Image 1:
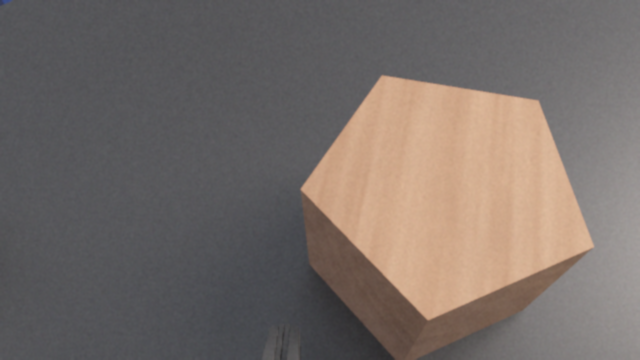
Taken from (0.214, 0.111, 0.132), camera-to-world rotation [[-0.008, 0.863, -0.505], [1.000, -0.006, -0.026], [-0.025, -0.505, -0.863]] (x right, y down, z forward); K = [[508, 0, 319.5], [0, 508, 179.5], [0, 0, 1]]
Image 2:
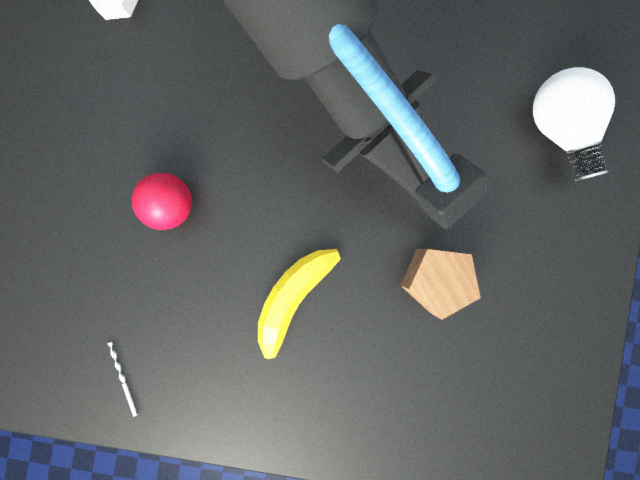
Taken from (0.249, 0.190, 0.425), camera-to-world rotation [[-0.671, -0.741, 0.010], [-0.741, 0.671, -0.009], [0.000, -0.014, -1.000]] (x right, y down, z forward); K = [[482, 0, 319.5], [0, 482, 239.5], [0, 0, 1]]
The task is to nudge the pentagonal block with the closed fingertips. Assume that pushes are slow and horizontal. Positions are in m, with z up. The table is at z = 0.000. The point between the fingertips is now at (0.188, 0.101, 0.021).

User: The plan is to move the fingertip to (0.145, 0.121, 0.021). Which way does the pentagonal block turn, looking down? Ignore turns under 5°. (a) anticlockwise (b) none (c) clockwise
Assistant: c

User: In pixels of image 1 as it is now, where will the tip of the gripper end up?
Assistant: (372, 168)

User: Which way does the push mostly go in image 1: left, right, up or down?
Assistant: up

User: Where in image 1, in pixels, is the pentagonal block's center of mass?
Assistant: (430, 221)

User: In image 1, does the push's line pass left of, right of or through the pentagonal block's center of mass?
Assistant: Left of it

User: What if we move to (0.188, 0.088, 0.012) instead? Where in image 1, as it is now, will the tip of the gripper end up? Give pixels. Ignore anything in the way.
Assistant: (233, 344)

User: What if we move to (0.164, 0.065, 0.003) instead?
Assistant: (162, 260)

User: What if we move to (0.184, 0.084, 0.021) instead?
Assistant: (209, 319)

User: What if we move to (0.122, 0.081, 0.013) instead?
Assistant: (232, 114)

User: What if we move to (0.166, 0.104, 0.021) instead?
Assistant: (304, 241)
